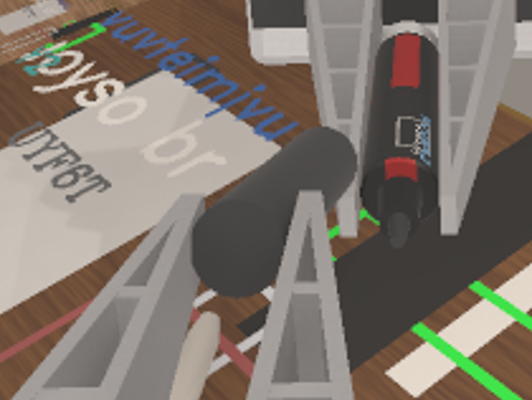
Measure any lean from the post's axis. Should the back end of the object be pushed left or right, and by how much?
Right, 8°
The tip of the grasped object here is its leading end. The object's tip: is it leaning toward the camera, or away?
away
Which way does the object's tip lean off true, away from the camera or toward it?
Away
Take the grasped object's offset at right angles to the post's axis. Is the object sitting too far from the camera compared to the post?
No
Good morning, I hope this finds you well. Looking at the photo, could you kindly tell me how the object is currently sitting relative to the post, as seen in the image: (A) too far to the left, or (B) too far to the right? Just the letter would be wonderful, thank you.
A
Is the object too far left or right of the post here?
left
